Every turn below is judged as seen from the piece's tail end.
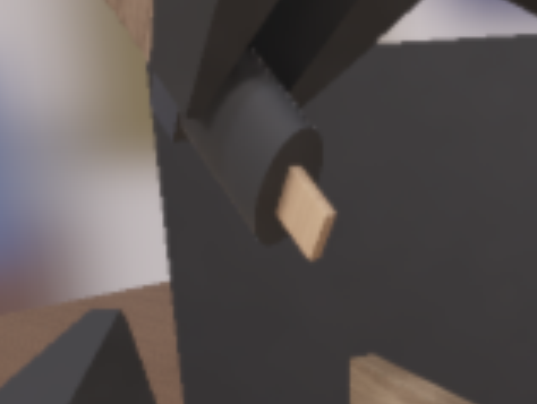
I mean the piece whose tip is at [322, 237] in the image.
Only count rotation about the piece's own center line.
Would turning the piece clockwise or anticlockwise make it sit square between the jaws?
Anticlockwise
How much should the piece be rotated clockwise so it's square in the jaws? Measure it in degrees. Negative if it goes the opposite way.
-16.0
